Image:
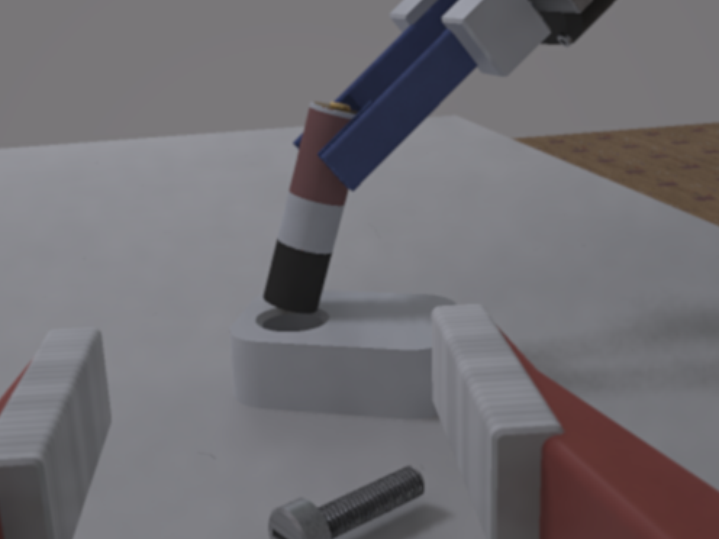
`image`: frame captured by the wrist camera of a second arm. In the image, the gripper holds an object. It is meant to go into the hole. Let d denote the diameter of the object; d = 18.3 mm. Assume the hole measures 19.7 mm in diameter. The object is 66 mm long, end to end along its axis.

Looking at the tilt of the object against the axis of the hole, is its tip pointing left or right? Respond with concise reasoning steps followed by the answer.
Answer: Tip at (290, 304)
50 mm back along its center line: (327, 155)
If it were straight, that would be at (282, 152)
The difference has a component of 45.1 px right
At about 3.21 px/mm, that's 45.1 / 3.21 = 14.0 mm
Its upper end leans asin(14.0 / 50) = 16° that way, so its tip points left
Final answer: left

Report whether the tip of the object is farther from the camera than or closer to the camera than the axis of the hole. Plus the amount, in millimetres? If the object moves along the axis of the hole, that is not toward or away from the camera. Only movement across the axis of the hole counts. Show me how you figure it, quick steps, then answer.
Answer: Tip at (290, 304), hole at (292, 318)
Gap along the axis ≈ 2.5 mm
Pushed straight in, it lands at (290, 311)
Its miss has a component of 7.2 px farther from the camera
Scale that way ≈ 1.08 px/mm
Offset = 7.2 / 1.08 = 6.7 mm
Final answer: farther, 6.7 mm

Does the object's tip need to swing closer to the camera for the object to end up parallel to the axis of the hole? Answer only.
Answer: no
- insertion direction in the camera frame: [0.05, 0.96, 0.29]
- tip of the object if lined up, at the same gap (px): (292, 311)
